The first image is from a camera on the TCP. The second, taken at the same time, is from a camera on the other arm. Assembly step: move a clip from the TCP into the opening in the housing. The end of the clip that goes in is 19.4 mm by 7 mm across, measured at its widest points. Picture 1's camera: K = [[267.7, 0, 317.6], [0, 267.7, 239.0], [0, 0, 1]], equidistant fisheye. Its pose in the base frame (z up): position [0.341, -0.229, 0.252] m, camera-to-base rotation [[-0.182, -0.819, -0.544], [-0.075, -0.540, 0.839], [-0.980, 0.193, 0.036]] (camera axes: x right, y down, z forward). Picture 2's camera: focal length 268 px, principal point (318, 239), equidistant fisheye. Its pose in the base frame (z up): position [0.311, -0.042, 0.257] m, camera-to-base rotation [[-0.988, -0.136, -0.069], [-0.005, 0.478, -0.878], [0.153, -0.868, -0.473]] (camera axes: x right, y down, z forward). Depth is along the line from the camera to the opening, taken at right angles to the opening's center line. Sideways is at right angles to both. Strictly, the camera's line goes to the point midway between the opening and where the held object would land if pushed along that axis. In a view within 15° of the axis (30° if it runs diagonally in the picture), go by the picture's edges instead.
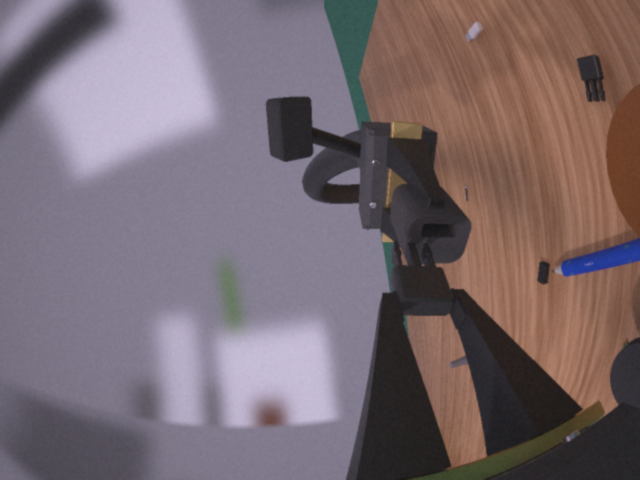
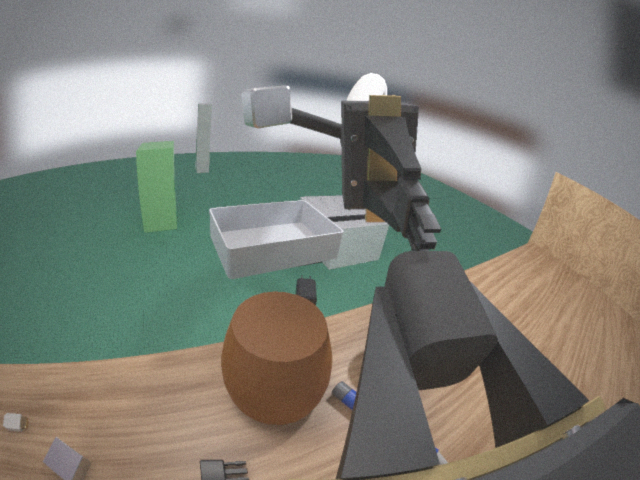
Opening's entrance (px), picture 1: (440, 230)
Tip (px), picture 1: (409, 248)
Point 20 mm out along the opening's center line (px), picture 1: (454, 254)
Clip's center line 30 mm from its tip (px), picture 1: (421, 291)
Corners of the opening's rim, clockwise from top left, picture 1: (423, 223), (459, 224), (456, 237), (420, 237)
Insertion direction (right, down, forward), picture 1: [0.04, -0.56, 0.83]
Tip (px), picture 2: (428, 246)
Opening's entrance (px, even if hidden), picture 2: (404, 283)
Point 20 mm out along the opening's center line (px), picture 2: (394, 253)
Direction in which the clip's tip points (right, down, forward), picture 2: [-0.02, 0.63, -0.78]
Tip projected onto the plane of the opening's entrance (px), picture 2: (431, 252)
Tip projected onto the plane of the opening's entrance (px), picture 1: (407, 243)
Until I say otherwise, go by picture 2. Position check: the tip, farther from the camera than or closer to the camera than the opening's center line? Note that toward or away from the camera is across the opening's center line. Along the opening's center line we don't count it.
Closer
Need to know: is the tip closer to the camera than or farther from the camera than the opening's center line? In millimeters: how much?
Closer, 10.4 mm
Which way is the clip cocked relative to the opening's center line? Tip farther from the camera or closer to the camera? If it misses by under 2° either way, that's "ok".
Farther
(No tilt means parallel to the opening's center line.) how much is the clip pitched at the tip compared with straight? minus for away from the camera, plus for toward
-3.2°
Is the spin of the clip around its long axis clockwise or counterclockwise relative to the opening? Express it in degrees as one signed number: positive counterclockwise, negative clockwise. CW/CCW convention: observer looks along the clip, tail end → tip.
-2.2
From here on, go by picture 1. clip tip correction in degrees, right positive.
-3.1
